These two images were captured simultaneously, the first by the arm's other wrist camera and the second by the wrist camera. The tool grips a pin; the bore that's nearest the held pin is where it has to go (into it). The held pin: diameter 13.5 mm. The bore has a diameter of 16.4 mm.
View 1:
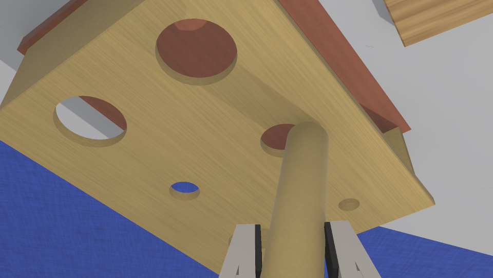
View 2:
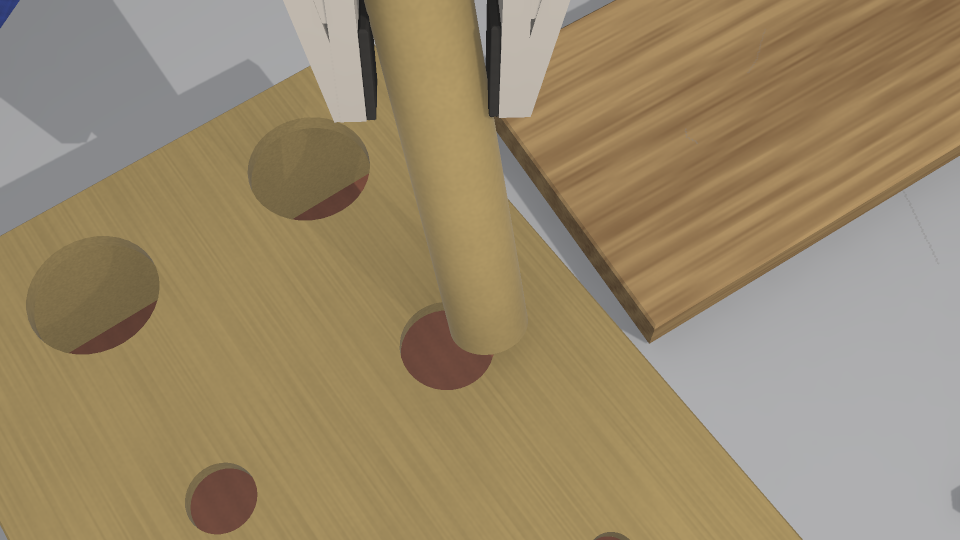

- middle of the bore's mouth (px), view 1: [284, 141]
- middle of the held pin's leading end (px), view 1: [307, 140]
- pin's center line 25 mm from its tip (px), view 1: [302, 183]
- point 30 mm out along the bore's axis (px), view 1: [291, 217]
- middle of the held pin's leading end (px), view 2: [488, 324]
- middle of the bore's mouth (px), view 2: [447, 345]
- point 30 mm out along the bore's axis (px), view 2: [445, 268]
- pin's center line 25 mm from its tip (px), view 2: [466, 218]
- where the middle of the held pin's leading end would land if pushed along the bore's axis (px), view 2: [488, 329]
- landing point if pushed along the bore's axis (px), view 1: [307, 134]
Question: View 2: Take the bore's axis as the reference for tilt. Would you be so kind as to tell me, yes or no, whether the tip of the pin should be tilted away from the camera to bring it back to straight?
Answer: Yes
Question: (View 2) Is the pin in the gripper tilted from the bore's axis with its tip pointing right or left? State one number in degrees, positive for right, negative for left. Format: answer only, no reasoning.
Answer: 10
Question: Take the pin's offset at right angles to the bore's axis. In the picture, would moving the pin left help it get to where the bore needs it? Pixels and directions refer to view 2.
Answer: Yes
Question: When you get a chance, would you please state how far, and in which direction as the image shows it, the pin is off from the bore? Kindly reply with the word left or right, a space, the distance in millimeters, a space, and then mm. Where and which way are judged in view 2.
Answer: right 7.1 mm
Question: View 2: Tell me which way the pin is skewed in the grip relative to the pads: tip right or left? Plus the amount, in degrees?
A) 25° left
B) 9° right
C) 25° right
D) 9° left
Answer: B
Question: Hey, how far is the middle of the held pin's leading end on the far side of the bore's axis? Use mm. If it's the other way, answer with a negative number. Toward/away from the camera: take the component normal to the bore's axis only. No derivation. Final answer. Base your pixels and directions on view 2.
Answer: 3.1
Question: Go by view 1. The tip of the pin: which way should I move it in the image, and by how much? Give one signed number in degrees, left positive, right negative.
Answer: 7°
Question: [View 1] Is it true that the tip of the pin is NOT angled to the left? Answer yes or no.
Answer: yes
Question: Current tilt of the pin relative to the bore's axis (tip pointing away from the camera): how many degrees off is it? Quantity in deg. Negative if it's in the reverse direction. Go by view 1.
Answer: 19
